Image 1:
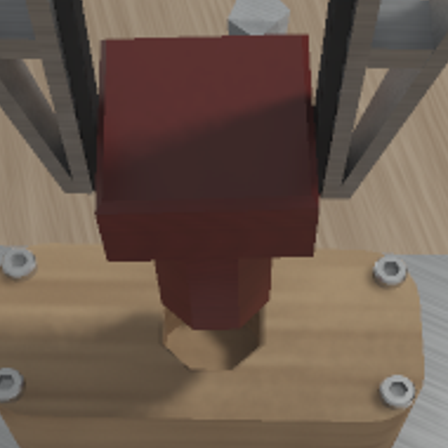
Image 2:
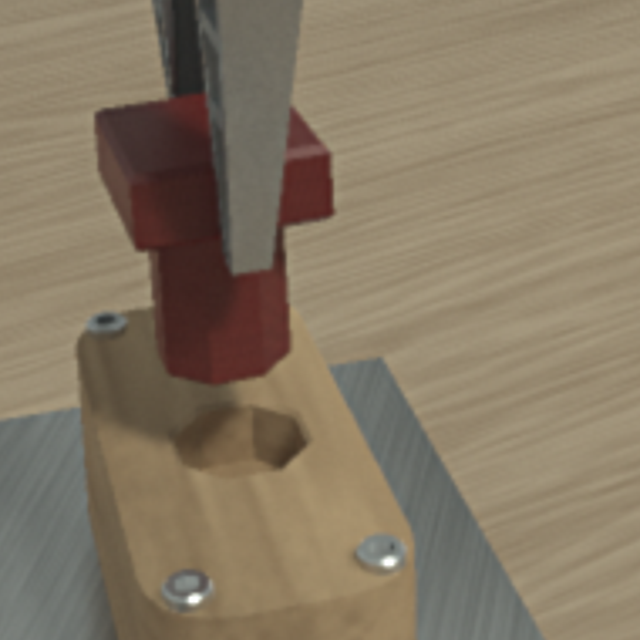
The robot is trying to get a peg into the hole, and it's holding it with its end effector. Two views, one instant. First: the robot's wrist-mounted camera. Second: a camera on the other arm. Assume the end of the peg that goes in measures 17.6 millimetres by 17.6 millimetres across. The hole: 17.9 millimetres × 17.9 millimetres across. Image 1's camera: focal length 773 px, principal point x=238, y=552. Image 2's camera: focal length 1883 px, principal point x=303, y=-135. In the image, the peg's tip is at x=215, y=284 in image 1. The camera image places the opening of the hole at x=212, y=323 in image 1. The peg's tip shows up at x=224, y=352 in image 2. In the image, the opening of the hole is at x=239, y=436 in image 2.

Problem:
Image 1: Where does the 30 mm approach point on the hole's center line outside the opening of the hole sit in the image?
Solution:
x=209, y=204
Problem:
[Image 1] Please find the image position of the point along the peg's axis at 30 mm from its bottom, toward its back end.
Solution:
x=206, y=139
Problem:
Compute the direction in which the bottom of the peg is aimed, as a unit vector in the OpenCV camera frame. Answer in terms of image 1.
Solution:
[0.01, 0.28, 0.96]
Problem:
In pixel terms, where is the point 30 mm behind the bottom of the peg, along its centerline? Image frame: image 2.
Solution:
x=209, y=151
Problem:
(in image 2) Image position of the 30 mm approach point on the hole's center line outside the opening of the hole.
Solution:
x=229, y=244
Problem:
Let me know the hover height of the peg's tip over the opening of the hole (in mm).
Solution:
14 mm
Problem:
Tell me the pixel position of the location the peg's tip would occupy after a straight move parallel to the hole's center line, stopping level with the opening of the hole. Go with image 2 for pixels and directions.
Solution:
x=228, y=441
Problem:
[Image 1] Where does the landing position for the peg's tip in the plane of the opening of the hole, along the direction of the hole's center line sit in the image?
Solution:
x=215, y=332
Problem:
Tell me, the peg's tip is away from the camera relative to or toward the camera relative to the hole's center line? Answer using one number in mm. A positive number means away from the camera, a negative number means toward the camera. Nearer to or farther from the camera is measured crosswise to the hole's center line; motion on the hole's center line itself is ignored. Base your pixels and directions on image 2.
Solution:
-1
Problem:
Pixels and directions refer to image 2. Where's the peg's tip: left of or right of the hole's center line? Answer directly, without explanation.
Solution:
left
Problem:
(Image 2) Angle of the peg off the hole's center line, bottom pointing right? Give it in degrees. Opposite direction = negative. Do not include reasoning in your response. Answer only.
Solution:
1.1
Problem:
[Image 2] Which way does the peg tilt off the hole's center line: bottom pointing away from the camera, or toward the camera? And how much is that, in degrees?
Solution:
toward, 1.6 degrees
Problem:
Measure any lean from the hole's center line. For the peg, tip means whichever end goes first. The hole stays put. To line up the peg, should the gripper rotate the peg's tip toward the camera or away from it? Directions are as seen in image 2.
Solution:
Rotate the tip 1.6° away from the camera.
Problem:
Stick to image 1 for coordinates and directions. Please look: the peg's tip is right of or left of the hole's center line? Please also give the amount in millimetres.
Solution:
right, 1 mm
